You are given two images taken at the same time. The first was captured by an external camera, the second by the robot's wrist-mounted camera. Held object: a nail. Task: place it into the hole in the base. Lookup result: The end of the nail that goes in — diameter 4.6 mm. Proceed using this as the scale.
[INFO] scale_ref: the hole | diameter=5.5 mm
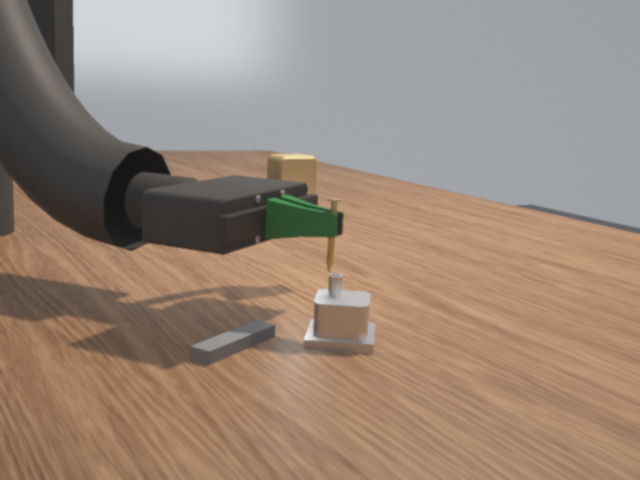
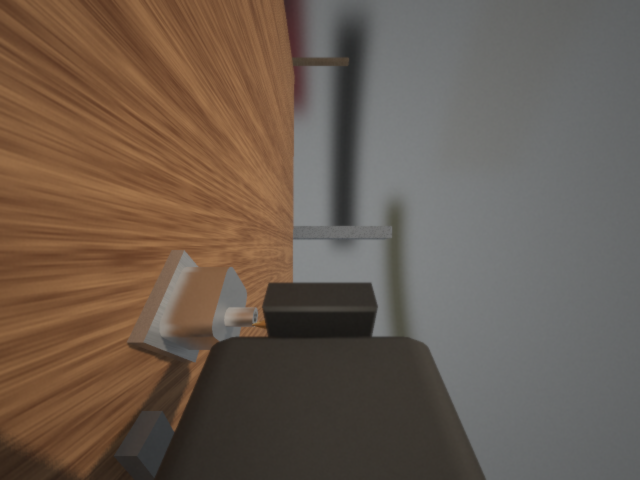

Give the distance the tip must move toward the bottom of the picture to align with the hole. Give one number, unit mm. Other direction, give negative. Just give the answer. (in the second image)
-4
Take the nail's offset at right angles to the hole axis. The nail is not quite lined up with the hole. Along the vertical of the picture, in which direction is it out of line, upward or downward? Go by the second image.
Downward
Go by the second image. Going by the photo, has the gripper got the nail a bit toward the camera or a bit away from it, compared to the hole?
A bit toward the camera, 5 mm.
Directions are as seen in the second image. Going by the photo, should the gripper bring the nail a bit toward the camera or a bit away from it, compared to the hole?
A bit away from the camera, 5 mm.
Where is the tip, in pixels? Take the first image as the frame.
(328, 273)
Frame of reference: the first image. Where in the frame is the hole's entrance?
(335, 275)
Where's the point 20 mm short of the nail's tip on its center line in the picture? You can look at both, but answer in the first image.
(331, 243)
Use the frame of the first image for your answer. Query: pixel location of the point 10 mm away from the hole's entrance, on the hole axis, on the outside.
(336, 260)
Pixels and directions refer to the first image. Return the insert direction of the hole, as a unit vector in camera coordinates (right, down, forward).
[-0.04, 0.98, 0.19]
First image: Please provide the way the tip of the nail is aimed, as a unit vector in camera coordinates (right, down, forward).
[-0.08, 0.99, 0.13]
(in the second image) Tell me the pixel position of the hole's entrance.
(255, 317)
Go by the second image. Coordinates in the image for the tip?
(252, 324)
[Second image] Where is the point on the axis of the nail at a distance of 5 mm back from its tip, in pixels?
(262, 324)
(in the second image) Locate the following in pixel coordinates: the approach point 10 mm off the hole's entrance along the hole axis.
(274, 317)
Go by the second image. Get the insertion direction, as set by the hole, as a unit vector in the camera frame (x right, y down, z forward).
[-1.00, 0.00, 0.00]
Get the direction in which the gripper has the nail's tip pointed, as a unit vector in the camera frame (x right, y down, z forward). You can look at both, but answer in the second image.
[-1.00, 0.06, 0.04]
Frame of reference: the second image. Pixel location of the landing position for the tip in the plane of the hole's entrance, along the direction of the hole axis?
(251, 324)
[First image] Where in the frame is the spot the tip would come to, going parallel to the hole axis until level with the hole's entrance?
(328, 273)
